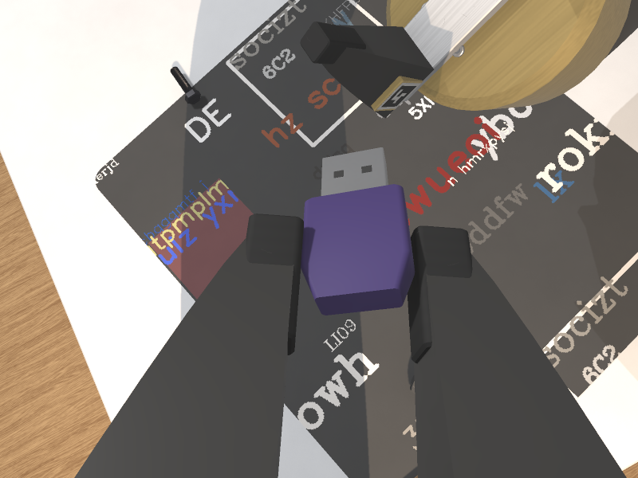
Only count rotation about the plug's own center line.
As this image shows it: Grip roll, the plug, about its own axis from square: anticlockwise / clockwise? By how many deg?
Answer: 19° anticlockwise
